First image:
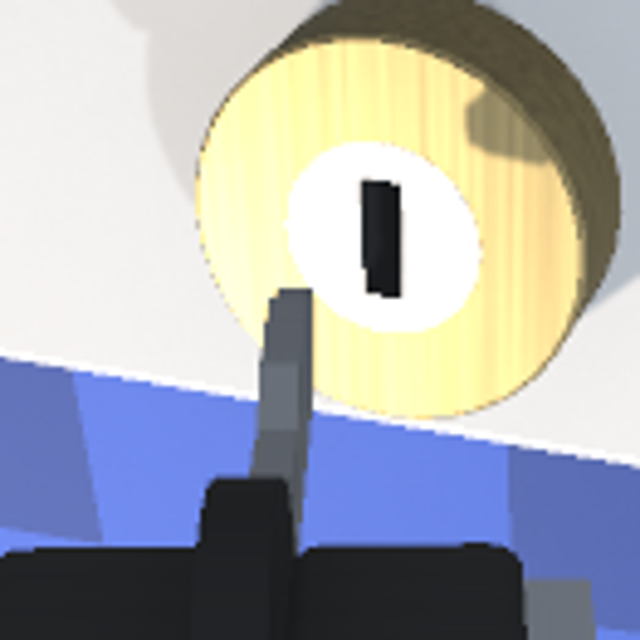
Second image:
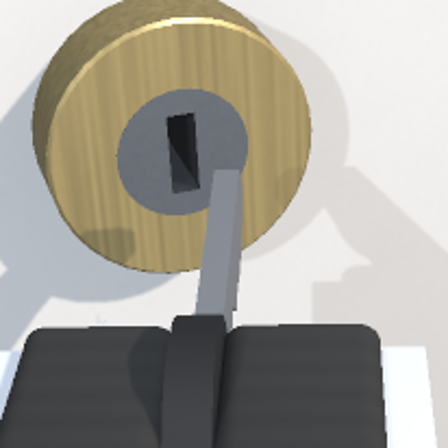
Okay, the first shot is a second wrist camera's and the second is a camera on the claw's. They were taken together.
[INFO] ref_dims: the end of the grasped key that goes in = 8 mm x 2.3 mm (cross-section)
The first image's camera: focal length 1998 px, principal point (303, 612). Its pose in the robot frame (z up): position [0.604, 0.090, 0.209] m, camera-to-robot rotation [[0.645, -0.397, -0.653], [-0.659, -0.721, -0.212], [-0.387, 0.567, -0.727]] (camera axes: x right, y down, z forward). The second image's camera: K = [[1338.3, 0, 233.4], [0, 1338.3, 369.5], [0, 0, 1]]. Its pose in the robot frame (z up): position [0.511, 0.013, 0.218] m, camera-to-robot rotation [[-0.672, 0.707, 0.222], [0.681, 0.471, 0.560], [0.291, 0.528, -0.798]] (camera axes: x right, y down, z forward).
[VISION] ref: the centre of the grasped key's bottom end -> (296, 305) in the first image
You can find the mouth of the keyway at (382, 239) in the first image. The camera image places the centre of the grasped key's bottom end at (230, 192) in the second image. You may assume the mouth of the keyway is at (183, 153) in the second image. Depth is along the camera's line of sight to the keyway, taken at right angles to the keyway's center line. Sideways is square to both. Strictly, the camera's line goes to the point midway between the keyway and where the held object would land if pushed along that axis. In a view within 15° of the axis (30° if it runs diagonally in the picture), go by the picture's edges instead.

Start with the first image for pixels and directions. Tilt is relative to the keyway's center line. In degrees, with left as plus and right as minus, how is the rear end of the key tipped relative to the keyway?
-15°
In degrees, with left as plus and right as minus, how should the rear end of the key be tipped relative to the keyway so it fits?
+15°
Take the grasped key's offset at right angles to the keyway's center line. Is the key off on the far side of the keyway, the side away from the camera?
Yes
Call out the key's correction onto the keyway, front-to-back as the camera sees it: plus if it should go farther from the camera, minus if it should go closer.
-1 mm
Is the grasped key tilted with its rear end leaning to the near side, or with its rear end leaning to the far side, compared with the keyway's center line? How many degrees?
Near side, 13°
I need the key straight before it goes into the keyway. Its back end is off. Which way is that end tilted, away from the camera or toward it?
Toward the camera.
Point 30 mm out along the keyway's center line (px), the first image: (191, 469)
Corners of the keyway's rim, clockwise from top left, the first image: (359, 177), (401, 182), (404, 299), (364, 293)
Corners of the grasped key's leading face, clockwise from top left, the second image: (217, 181), (241, 181), (242, 203), (219, 203)
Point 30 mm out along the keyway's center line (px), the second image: (275, 295)
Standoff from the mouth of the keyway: 10 mm
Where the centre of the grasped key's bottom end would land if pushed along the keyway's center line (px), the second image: (201, 150)
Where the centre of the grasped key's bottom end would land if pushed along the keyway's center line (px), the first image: (355, 236)
